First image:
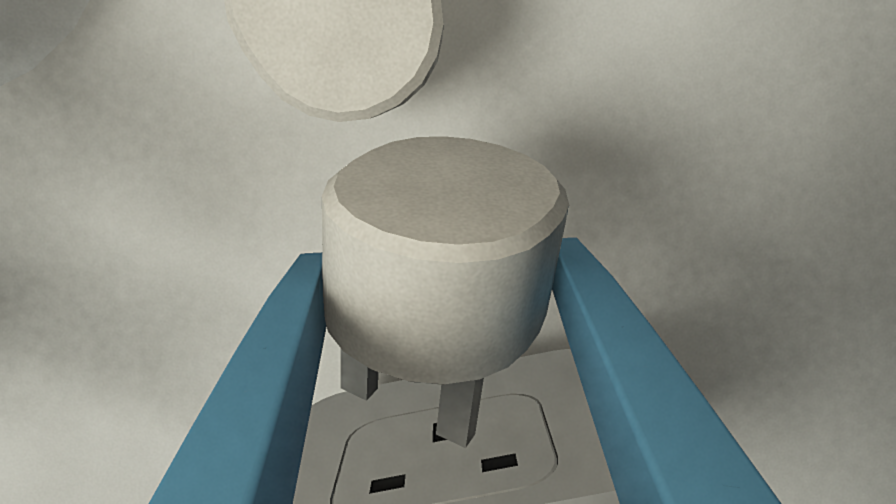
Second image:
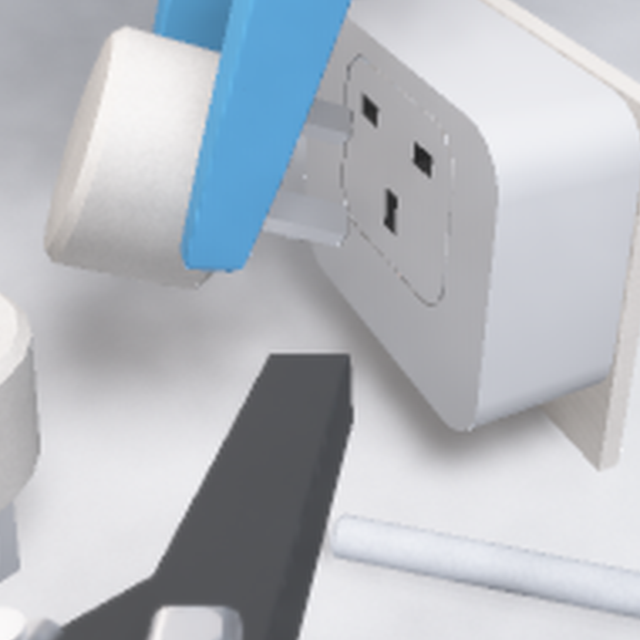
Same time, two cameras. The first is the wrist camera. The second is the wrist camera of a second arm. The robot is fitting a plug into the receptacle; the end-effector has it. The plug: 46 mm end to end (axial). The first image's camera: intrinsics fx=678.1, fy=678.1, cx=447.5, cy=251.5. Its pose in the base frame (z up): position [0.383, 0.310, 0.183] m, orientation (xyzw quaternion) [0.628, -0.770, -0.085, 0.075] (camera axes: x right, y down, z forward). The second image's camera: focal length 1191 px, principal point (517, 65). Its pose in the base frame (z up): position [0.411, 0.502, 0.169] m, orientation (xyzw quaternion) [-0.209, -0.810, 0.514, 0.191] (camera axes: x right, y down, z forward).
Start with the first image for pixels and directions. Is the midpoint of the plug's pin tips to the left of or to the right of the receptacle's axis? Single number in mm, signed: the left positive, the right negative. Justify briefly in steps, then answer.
Tip at (430, 384), receptacle at (443, 448)
Gap along the axis ≈ 13.5 mm
Pushed straight in, it lands at (443, 442)
Its miss has a component of 1.4 px to the right
Scale that way ≈ 4.81 px/mm
Offset = 1.4 / 4.81 = 0.3 mm
=> -0.3

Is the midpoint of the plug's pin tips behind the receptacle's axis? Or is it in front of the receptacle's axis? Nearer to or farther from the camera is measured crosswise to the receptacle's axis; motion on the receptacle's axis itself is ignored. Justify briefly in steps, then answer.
The first image: tip at (430, 384), receptacle at (443, 448)
The second image: tip at (328, 202), receptacle at (392, 178)
Let g be the gap along the axis, d the offset away from the first image's camera, and s the offset to the right in the first image
s ≈ 0.3 mm
In the first image it looks 12.9 mm out along the axis: 0.88 g + 0.48 d = 12.9
In the second image it looks 1.9 mm across the axis (down is positive): 0.9 d - 0.44 s = 1.9
Solving: g = 13.4 mm, d = 2.3 mm
=> Behind

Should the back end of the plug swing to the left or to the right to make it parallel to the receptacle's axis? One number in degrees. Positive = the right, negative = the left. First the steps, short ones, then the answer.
Tip at (430, 384)
30 mm back along its center line: (441, 262)
If it were straight, that would be at (398, 244)
The difference has a component of 37.0 px to the right
At about 5.29 px/mm, that's 37.0 / 5.29 = 7.0 mm
Its back end leans asin(7.0 / 30) = 13° that way, so its tip points to the left
=> -13

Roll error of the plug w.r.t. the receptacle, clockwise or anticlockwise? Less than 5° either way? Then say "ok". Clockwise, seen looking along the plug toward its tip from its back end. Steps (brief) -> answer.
Across its tip, its midline runs from (372, 358) to (491, 412)
Matched to the receptacle, that would run from (360, 381) to (498, 387)
So it's rolled about 30° clockwise
=> Clockwise

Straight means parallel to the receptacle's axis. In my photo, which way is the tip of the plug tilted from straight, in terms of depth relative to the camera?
Away from the camera
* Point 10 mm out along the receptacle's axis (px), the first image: (433, 404)
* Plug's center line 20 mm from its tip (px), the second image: (225, 177)
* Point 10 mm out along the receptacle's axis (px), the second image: (345, 188)
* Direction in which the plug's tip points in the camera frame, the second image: [0.87, 0.27, 0.40]
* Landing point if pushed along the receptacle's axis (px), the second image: (392, 188)
